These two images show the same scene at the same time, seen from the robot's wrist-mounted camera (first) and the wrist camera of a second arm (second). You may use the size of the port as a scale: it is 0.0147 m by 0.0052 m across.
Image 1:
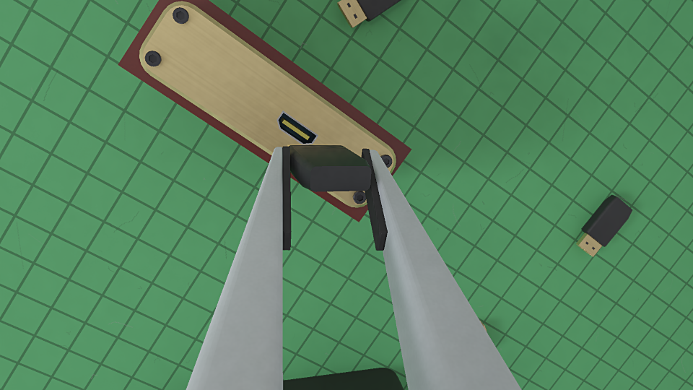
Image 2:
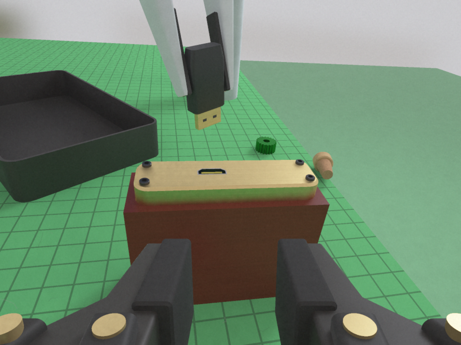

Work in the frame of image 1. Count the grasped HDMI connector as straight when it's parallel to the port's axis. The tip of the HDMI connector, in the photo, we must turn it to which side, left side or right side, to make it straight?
right

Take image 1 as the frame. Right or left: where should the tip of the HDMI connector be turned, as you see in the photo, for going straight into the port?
right

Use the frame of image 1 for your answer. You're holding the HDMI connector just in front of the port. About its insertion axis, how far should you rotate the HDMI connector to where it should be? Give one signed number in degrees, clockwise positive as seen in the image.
+33°

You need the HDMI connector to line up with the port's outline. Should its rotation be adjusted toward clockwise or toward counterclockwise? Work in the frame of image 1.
It should be adjusted toward clockwise.

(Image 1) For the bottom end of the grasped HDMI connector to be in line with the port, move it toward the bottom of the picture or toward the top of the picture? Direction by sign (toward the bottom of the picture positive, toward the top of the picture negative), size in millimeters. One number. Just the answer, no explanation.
-3

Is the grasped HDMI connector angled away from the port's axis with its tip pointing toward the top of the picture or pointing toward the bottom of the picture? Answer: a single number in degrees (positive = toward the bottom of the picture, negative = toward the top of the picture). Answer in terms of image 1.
0
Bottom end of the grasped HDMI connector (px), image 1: (309, 151)
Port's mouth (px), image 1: (296, 130)
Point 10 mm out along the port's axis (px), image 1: (298, 134)
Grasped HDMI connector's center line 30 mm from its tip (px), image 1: (333, 172)
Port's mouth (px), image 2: (211, 171)
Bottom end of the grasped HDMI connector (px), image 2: (207, 124)
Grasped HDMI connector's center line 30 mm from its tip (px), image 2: (204, 63)
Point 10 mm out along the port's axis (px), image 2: (212, 155)
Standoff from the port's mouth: 27 mm
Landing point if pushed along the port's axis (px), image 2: (205, 169)
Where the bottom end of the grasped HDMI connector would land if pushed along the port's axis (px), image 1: (300, 138)

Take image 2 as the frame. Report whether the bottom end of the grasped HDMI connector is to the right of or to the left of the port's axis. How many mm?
Left, 3 mm

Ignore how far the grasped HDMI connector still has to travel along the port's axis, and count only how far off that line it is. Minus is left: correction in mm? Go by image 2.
3 mm
